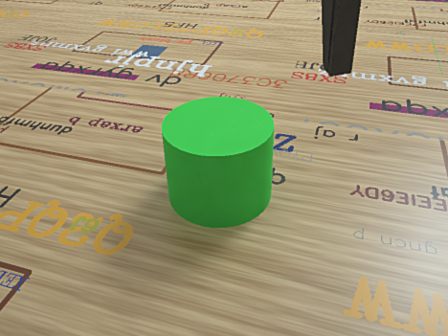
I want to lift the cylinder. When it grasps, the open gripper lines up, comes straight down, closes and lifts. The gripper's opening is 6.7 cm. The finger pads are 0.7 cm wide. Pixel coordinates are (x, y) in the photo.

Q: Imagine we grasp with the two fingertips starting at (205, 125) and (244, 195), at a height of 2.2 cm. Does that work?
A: Yes.
